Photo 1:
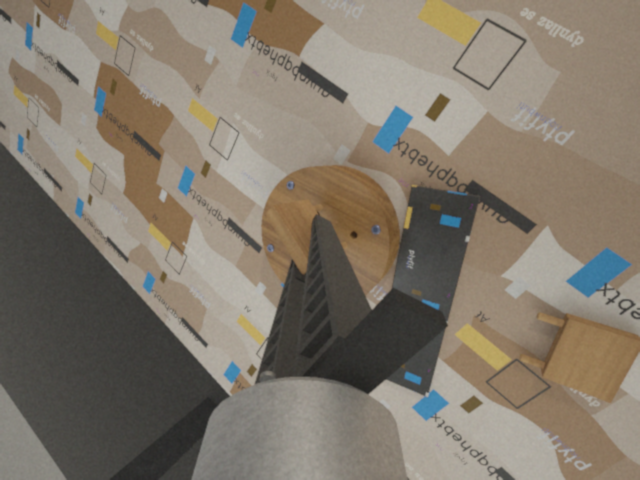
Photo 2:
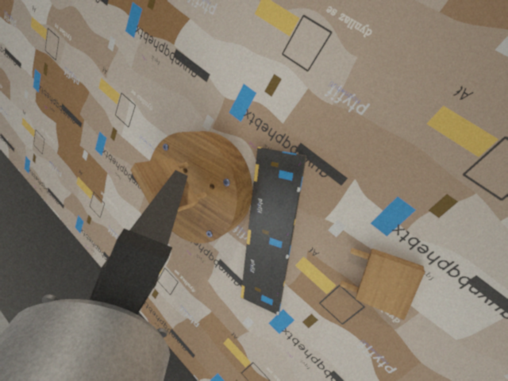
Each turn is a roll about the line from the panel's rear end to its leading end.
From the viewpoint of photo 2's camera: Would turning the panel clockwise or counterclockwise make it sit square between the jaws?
Counterclockwise
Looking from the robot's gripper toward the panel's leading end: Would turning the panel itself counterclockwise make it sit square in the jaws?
Yes
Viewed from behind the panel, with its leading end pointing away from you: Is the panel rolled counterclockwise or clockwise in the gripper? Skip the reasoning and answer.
Clockwise
